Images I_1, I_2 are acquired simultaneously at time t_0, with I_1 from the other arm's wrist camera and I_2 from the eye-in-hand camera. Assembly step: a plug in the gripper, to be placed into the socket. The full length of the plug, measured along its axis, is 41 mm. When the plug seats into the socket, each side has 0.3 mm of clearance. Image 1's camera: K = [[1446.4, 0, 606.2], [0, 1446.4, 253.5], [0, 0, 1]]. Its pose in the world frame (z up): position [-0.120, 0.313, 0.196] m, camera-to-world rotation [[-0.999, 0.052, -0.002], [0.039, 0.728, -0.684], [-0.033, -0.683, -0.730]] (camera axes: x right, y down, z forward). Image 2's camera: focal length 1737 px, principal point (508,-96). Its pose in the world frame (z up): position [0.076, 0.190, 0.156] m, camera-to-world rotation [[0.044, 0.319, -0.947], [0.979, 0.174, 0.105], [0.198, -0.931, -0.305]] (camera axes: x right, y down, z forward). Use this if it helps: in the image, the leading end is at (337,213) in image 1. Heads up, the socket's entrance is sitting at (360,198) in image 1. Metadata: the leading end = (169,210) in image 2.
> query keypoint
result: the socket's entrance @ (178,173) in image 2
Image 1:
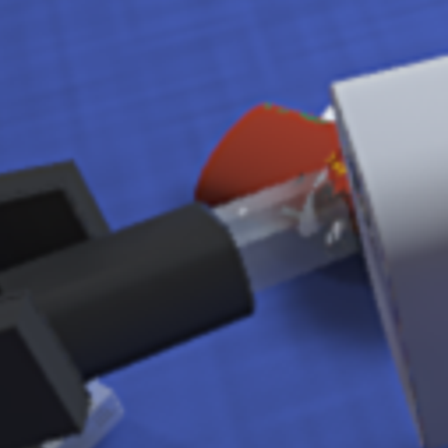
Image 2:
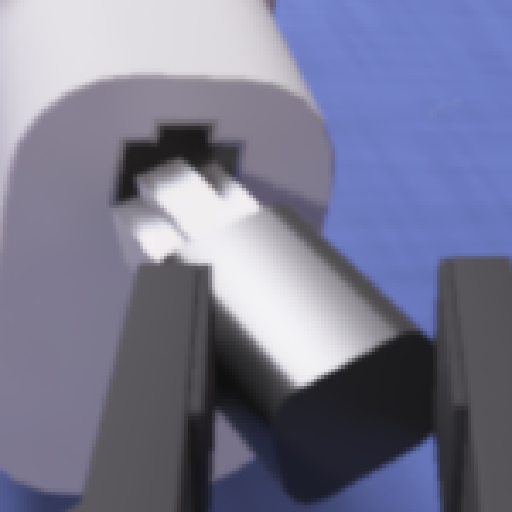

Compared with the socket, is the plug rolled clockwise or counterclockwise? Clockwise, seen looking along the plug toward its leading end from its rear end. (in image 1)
Counterclockwise
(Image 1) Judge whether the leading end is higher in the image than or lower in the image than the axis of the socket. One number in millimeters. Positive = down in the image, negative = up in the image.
1.2
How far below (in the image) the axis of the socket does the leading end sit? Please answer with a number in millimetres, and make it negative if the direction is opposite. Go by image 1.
1.2
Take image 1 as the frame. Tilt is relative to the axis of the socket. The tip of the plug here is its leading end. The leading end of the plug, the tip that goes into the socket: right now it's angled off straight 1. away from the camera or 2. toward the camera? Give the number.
1
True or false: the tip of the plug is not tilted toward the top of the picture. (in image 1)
False
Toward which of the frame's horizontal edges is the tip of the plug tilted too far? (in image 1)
Toward the top edge
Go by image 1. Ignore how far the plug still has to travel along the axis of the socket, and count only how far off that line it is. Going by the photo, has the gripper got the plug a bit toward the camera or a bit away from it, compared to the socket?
A bit away from the camera, 2.6 mm.
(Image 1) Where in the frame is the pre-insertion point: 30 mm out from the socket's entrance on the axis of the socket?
(123,258)
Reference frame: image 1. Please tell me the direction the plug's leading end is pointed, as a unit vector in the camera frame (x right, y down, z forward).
[0.84, -0.37, 0.41]
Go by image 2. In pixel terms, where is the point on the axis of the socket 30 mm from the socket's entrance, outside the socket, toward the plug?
(230,336)
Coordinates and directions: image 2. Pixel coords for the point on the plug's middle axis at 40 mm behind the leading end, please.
(356,411)
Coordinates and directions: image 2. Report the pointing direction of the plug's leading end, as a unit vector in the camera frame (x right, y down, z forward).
[-0.55, -0.29, 0.78]
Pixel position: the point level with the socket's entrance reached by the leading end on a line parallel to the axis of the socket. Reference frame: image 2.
(164,194)
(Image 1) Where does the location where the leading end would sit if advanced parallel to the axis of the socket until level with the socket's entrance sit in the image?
(362,206)
